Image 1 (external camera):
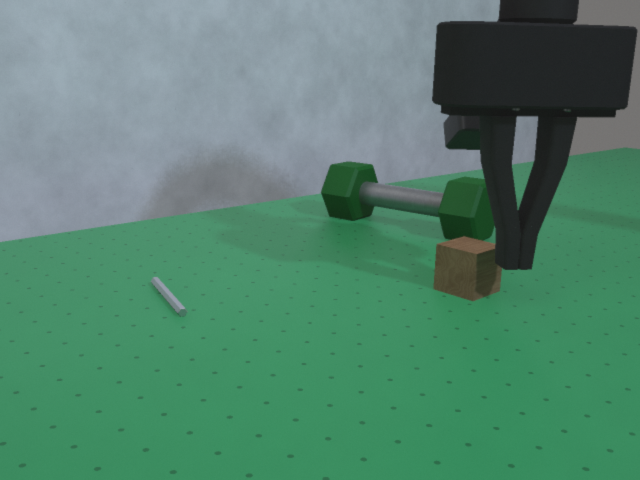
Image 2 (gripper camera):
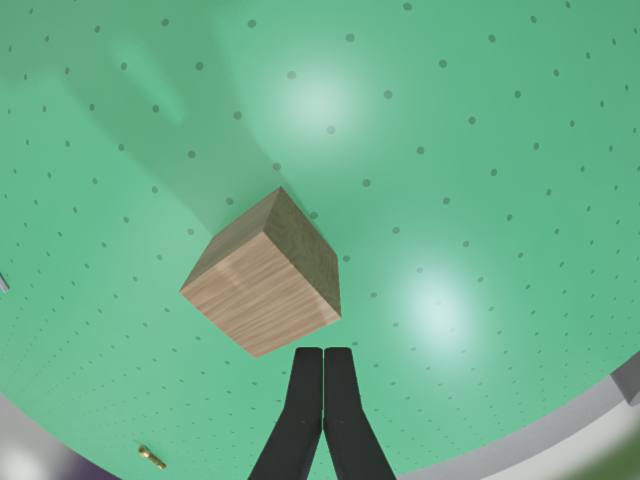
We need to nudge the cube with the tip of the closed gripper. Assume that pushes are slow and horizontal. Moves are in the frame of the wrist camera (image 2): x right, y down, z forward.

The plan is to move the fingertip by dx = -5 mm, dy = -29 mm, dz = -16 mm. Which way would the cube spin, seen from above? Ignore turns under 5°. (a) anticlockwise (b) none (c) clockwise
a
